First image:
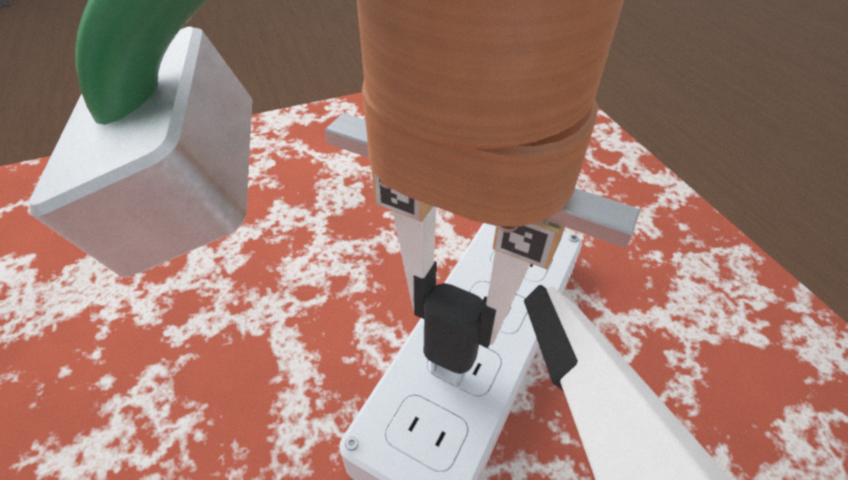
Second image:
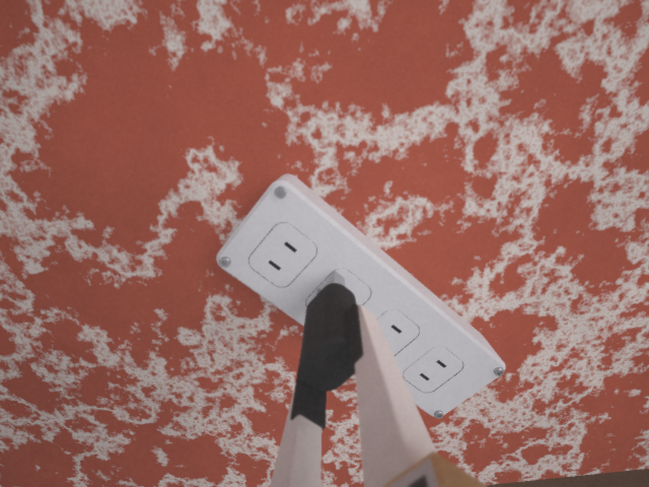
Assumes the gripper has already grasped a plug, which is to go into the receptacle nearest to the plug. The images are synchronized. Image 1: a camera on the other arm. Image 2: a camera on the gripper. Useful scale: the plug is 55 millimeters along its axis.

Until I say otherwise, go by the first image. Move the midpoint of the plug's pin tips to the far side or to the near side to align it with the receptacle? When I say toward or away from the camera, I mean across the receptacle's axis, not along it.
Far side
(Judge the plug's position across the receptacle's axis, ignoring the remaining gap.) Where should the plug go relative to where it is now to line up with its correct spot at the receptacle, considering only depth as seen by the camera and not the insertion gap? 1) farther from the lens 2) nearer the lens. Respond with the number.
1
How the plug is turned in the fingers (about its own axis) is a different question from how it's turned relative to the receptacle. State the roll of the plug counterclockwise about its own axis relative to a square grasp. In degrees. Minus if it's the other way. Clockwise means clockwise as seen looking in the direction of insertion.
0
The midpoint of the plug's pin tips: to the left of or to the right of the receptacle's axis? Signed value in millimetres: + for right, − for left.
-6.8
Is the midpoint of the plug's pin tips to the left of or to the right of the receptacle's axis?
Left
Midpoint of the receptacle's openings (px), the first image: (464, 362)
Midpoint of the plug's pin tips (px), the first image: (447, 374)
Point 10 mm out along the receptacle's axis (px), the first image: (466, 351)
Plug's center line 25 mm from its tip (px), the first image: (450, 345)
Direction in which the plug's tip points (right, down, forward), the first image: [-0.01, 0.67, 0.74]
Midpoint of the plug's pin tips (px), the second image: (330, 283)
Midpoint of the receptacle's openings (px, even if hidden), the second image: (338, 298)
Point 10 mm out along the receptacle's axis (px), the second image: (338, 309)
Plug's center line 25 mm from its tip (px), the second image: (330, 312)
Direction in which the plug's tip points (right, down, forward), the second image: [0.01, -0.35, 0.94]
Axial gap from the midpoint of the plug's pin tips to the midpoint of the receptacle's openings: 0.1 mm
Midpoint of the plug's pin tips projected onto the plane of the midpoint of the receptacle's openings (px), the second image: (330, 283)
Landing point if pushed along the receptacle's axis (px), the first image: (447, 374)
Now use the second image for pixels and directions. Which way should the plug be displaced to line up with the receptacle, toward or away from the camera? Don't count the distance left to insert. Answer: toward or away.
away
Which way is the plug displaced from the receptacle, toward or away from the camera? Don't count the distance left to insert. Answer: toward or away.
toward
